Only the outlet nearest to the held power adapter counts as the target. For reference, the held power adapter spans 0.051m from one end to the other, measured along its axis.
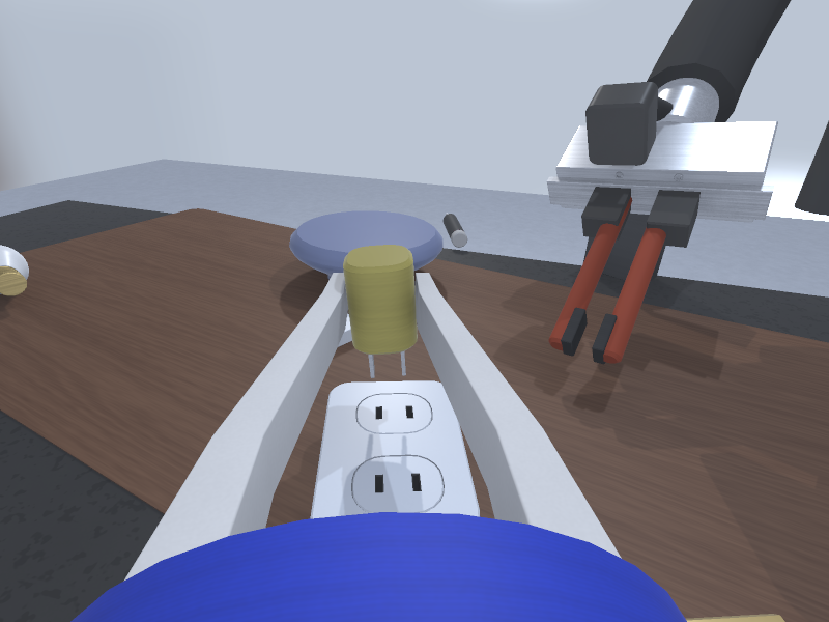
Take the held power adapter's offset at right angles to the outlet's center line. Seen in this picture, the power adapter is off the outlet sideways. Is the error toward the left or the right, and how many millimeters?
Toward the left, 3 mm
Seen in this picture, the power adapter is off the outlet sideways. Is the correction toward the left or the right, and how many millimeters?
Toward the right, 3 mm
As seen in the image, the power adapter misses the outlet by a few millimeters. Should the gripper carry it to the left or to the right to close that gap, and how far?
To the right, 3 mm
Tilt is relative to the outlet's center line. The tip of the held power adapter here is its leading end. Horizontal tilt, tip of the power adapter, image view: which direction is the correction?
Left
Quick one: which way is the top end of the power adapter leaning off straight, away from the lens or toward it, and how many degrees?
Away from the lens, 2°
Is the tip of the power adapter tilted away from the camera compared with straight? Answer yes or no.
no
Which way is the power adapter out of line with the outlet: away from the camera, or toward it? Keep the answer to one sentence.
It is out of line away from the camera.
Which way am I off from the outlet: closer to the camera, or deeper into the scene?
Deeper into the scene.
